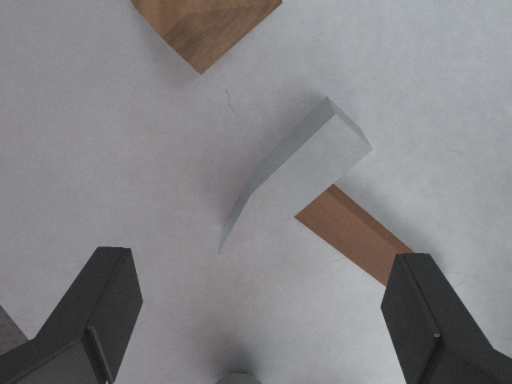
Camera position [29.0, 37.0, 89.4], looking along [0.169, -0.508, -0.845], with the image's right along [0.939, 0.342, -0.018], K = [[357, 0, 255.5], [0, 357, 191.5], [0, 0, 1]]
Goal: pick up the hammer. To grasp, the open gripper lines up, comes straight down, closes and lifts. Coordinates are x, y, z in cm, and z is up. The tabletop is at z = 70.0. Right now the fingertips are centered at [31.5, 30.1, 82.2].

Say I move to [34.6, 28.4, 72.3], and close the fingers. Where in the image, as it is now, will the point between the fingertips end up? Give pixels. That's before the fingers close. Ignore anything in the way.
[304, 181]

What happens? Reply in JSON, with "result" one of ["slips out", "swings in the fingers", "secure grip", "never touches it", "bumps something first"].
{"result": "secure grip"}
